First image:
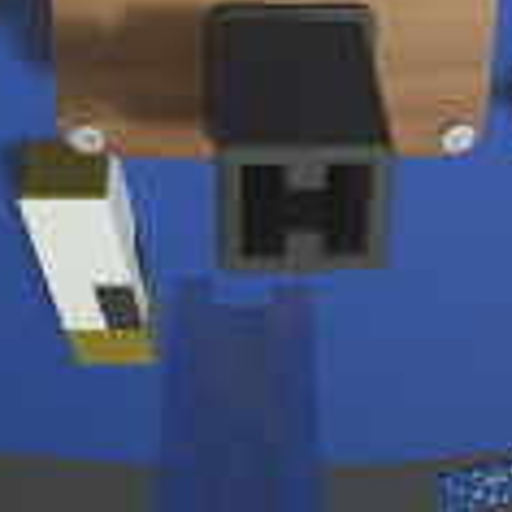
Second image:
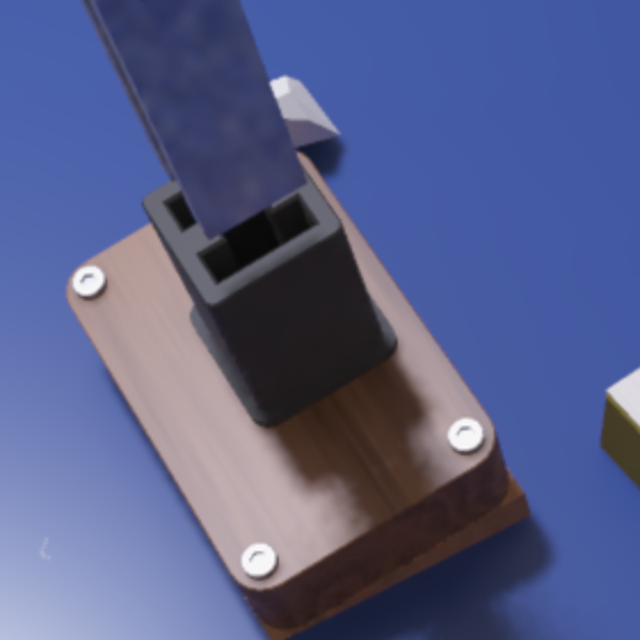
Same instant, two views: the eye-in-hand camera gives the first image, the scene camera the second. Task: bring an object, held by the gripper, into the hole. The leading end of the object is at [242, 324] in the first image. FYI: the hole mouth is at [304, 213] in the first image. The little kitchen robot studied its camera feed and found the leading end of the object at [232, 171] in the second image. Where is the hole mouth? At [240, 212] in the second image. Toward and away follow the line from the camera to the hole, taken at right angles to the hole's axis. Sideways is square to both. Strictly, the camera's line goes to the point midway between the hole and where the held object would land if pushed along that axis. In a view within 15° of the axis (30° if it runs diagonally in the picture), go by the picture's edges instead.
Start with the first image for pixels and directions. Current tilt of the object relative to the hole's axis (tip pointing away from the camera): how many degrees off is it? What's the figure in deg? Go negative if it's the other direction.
0

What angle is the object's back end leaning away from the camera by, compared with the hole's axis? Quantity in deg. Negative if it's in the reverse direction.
0

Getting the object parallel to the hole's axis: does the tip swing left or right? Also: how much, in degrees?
2 degrees left

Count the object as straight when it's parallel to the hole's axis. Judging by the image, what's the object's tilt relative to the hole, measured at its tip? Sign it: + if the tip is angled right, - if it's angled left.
2°
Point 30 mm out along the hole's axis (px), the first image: [320, 349]
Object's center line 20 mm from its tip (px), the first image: [240, 432]
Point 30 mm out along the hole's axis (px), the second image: [193, 109]
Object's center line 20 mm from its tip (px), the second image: [201, 99]
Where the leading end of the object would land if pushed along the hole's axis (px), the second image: [268, 254]
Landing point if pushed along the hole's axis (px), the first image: [238, 214]

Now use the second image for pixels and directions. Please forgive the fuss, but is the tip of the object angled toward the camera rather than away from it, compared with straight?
No

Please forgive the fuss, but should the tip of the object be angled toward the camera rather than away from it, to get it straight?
Yes
